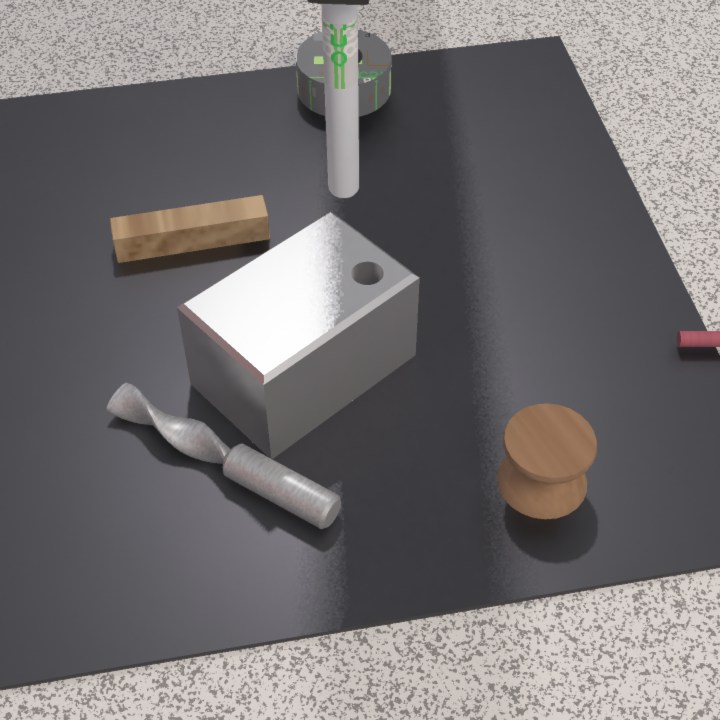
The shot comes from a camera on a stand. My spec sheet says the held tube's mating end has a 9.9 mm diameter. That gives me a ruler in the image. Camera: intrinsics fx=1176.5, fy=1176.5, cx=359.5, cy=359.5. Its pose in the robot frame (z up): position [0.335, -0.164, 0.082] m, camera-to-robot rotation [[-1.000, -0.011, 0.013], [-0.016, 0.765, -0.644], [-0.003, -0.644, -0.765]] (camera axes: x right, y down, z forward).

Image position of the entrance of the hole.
(367, 273)
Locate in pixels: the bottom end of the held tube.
(343, 188)
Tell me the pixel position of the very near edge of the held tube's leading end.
(343, 198)
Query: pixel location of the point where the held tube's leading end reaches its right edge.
(357, 188)
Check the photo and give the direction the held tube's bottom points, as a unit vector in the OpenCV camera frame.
[0.01, 0.61, 0.79]
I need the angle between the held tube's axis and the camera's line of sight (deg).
45.7 degrees
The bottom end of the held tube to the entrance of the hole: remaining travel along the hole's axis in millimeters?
36.1 mm
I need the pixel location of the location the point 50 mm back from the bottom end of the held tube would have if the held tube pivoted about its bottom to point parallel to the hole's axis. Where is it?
(341, 57)
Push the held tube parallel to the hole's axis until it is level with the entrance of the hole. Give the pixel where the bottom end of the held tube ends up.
(345, 267)
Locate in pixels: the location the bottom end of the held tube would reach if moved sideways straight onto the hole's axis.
(367, 194)
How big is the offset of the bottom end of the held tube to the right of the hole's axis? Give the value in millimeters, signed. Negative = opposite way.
-7.6
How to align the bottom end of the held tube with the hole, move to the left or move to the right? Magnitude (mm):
right, 7.6 mm
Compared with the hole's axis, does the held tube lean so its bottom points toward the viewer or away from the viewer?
away
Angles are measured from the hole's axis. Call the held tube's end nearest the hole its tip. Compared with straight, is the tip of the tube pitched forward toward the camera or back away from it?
The tip is pitched back away from the camera.
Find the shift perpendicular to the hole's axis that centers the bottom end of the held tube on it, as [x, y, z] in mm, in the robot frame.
[-7.7, 2.6, 0.0]
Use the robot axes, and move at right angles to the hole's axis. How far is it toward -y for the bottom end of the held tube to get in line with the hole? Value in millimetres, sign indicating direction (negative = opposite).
-2.6
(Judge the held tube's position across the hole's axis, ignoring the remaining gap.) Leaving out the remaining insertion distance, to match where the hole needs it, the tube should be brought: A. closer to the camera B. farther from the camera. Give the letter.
A
